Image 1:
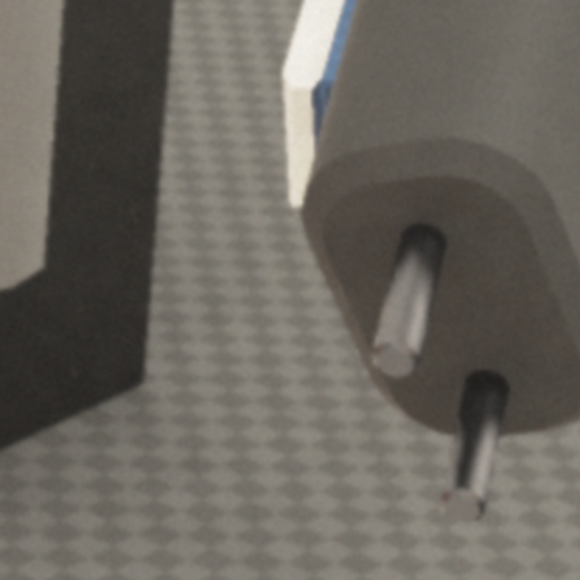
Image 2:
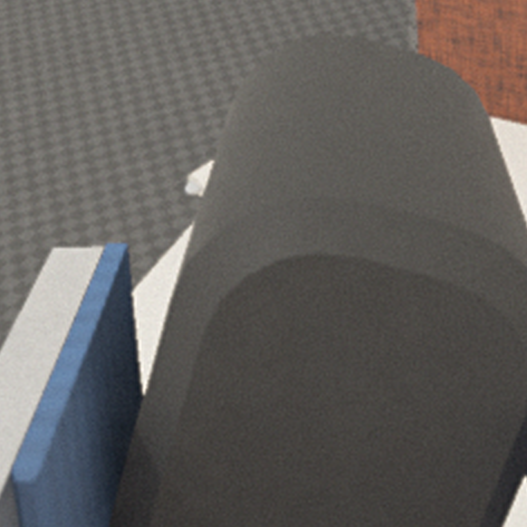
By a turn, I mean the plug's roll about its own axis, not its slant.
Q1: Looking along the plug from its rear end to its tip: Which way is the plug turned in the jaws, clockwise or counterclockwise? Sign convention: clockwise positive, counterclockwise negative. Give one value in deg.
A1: 17

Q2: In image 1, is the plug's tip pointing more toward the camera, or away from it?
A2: Toward

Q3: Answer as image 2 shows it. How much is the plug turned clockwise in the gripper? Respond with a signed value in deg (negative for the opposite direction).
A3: 17
